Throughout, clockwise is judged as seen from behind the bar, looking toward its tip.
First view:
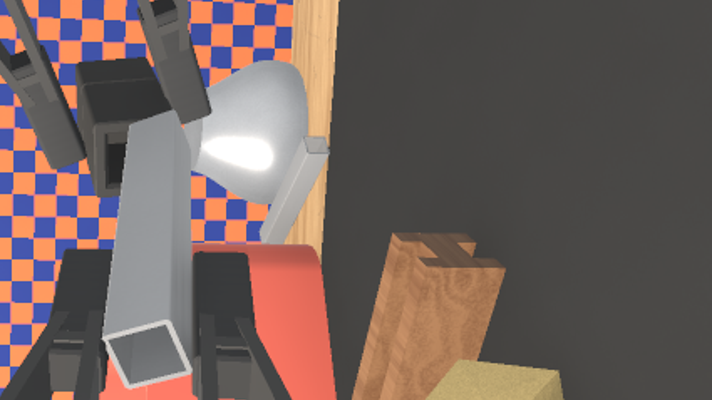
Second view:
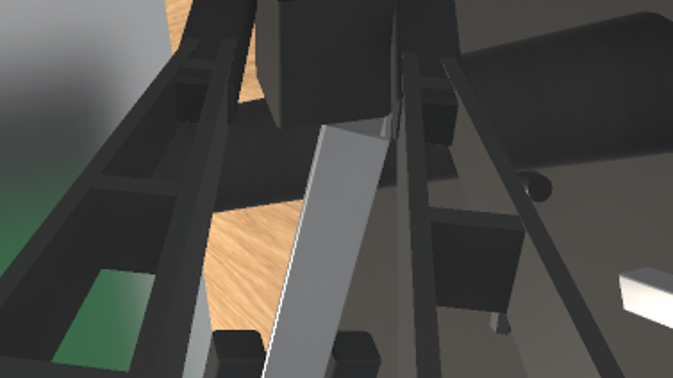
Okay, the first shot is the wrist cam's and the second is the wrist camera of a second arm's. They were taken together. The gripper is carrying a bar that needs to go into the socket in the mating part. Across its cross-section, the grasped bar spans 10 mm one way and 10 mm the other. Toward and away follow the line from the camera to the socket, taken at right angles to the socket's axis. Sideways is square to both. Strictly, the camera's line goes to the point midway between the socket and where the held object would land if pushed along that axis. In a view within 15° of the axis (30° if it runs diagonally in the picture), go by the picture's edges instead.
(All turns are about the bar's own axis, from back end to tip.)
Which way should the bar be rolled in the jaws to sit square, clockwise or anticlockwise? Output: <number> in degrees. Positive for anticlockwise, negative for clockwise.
-21
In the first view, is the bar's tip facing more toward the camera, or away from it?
Away
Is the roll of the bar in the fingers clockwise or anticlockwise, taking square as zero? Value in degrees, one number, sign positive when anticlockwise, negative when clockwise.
21
